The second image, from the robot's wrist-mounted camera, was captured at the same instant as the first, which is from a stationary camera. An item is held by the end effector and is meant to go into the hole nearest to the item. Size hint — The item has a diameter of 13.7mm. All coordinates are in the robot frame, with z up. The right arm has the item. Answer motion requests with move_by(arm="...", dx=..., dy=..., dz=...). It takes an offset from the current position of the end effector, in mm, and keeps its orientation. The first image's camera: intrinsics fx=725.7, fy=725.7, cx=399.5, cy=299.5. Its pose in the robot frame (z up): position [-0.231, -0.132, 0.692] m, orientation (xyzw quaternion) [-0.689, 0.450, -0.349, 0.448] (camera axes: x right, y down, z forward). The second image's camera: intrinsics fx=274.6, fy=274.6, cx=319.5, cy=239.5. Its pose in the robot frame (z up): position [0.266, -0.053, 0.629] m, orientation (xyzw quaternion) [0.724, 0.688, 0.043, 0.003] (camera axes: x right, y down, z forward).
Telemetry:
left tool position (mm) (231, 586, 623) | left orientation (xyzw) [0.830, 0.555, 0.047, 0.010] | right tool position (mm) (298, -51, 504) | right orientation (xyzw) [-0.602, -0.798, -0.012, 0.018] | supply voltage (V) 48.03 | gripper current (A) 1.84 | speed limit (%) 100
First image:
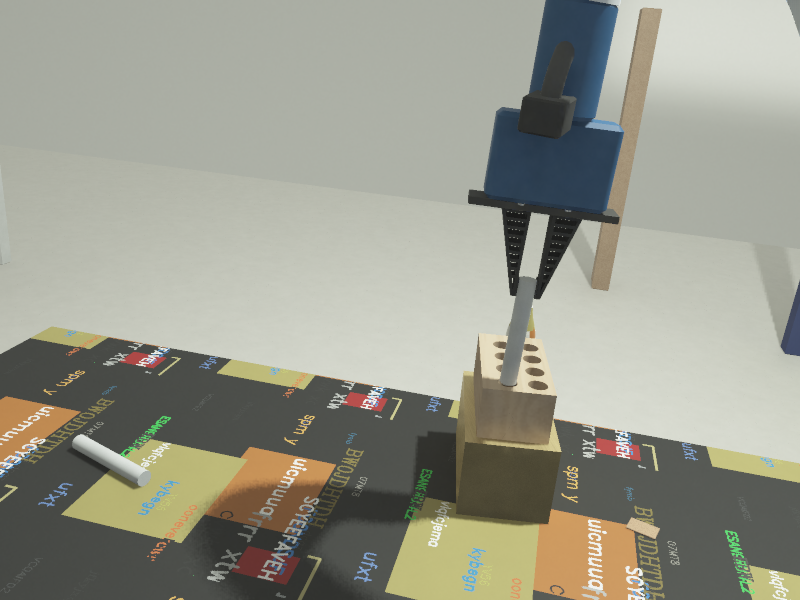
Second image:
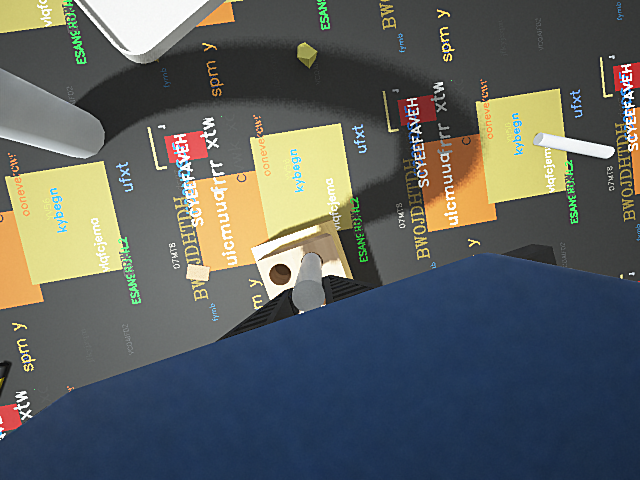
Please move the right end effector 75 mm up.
move_by(arm="right", dx=0, dy=0, dz=75)
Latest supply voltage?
48.03 V
